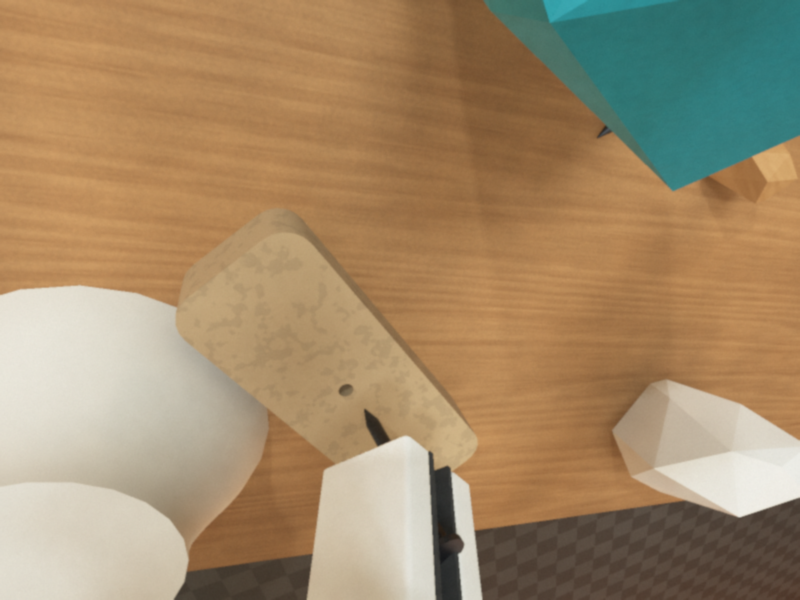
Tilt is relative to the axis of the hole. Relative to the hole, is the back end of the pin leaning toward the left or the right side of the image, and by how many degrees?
Toward the right side, 7 degrees

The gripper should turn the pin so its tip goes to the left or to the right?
So the tip goes to the right.

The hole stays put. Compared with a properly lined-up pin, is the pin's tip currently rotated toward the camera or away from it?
The tip is rotated 6° toward the camera.

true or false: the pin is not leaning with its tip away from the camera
true

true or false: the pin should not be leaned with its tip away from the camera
false

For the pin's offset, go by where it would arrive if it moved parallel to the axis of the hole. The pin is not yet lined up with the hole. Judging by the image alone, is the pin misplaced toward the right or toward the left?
Toward the right

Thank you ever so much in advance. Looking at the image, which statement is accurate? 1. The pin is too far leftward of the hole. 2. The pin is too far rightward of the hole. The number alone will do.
2

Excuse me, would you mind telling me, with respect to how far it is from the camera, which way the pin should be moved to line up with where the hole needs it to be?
Farther from the camera

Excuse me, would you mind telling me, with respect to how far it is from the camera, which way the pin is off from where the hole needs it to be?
Too near the camera
